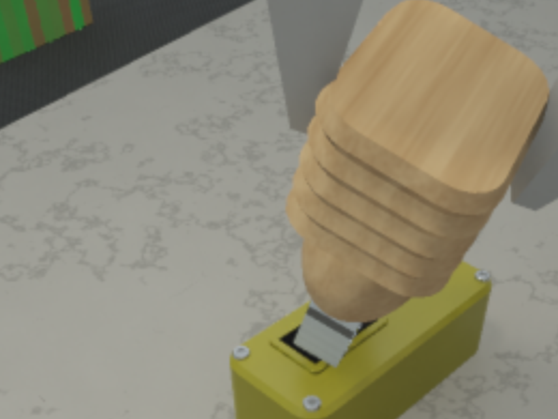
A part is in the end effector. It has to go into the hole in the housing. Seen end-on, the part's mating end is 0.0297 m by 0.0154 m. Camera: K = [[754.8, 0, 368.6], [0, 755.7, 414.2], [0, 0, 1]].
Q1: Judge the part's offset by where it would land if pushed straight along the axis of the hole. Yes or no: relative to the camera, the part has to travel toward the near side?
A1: No

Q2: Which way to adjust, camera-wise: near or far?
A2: Far.

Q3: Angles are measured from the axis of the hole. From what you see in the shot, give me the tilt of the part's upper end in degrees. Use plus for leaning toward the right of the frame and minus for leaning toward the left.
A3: 14.2°

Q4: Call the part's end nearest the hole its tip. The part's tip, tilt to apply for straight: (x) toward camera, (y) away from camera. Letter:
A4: x

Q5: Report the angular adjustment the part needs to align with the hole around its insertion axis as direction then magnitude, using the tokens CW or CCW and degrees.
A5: CW 19.2

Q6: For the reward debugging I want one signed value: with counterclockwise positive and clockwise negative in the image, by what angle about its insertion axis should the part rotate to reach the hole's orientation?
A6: -19.2°

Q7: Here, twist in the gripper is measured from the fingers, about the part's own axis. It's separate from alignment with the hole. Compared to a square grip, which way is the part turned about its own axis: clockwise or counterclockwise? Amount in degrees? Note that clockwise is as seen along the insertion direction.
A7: 17.9° clockwise

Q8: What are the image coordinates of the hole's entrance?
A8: (329, 329)

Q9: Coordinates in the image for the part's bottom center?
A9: (334, 325)

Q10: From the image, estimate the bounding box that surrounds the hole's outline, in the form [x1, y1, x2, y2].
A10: [277, 296, 379, 364]

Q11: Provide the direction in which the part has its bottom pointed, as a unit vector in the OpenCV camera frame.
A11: [-0.30, 0.44, 0.85]

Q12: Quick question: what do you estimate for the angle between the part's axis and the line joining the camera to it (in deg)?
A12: 36.7
